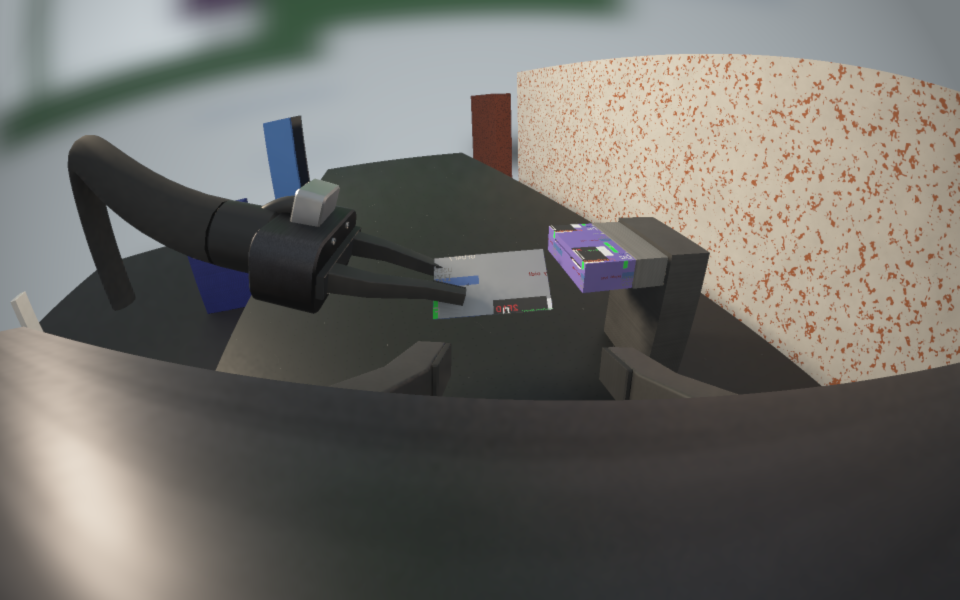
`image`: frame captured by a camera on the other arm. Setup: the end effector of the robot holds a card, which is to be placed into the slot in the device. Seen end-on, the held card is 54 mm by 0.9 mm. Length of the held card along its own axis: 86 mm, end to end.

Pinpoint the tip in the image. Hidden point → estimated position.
(547, 277)
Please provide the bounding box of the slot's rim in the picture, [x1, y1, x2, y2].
[555, 239, 580, 268]
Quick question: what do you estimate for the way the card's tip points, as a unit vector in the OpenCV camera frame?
[0.99, -0.08, -0.06]
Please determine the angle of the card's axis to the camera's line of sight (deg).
83°
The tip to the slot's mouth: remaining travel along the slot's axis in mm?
14.4 mm
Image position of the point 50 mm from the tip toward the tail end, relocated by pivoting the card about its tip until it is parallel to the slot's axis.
(481, 284)
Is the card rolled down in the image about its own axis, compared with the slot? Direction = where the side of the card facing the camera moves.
yes
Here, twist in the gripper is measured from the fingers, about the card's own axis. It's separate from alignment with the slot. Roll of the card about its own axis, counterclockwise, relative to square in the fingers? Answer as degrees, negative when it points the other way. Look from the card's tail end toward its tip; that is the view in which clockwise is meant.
-29
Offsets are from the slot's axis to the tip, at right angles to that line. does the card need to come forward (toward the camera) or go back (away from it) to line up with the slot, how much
forward, 7.3 mm
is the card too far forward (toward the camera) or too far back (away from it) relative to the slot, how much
too far back, 7.3 mm
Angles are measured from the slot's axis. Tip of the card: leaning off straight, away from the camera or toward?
Toward
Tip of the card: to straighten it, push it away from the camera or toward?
Away
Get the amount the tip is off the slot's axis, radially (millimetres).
18.8 mm
